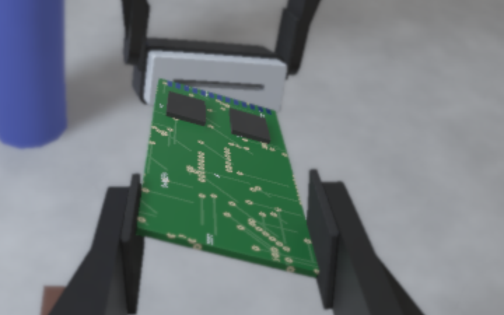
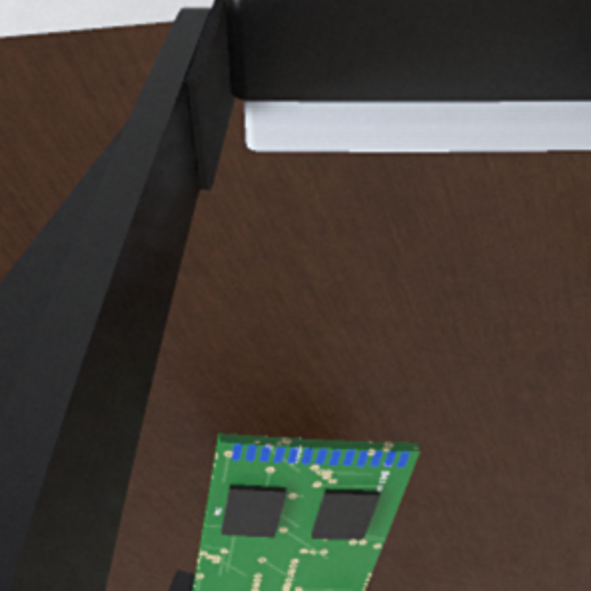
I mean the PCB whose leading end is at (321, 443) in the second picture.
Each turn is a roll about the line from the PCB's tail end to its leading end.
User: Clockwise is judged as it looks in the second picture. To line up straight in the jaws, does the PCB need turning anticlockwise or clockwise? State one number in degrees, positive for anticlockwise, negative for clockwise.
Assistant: -18
